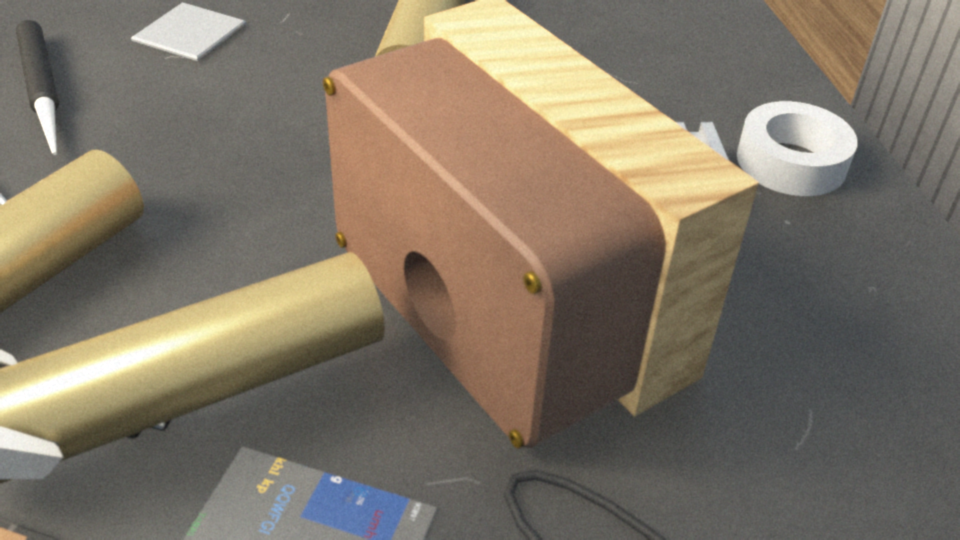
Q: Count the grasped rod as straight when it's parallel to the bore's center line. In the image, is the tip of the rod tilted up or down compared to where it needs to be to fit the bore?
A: down
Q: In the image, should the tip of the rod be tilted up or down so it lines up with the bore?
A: up
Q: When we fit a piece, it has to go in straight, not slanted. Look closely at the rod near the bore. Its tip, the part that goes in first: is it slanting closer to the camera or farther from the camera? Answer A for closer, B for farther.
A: A
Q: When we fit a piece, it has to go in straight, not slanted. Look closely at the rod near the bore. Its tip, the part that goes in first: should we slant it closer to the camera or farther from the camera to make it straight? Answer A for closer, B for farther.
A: B
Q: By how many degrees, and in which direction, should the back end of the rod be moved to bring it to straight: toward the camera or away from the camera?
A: 3°, toward the camera
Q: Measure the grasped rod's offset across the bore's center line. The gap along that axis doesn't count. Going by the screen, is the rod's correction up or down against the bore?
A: The correction is down on the screen.
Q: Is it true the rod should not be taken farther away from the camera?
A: Yes
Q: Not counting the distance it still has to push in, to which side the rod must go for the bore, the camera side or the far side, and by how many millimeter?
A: To the camera side, 6 mm.
